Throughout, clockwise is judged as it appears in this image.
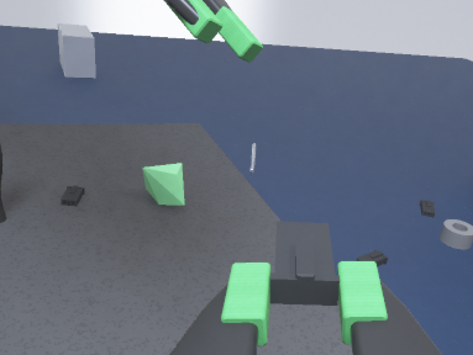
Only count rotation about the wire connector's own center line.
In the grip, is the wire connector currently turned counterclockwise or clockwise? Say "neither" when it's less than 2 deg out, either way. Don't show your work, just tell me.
Clockwise
